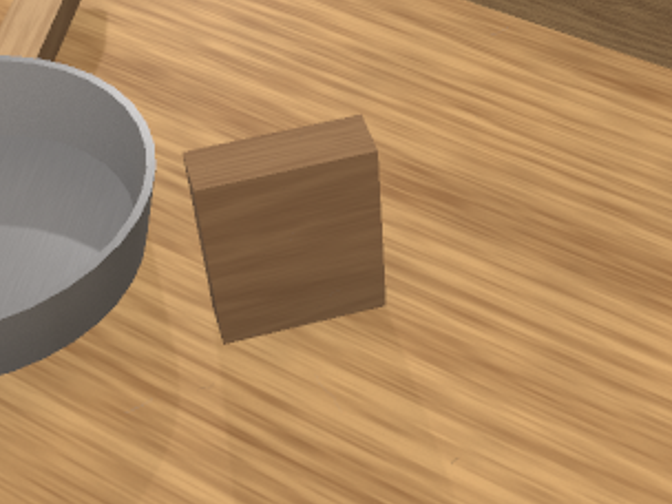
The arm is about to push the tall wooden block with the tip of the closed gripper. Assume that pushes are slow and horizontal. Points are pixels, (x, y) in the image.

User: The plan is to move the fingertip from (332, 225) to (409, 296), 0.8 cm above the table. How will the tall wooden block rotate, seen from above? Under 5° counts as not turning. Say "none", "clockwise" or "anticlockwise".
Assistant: clockwise
